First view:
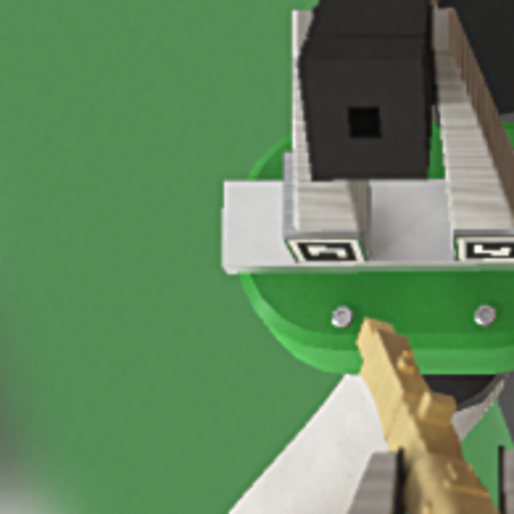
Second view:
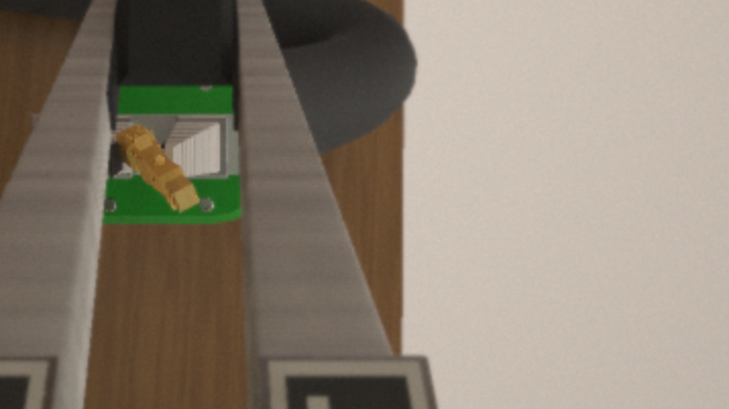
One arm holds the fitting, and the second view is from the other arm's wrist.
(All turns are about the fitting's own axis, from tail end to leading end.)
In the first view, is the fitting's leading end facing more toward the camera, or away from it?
away
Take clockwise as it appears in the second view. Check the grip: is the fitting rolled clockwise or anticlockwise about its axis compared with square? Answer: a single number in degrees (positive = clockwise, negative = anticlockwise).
-23
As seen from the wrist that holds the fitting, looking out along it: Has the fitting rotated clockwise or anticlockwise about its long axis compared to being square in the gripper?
clockwise
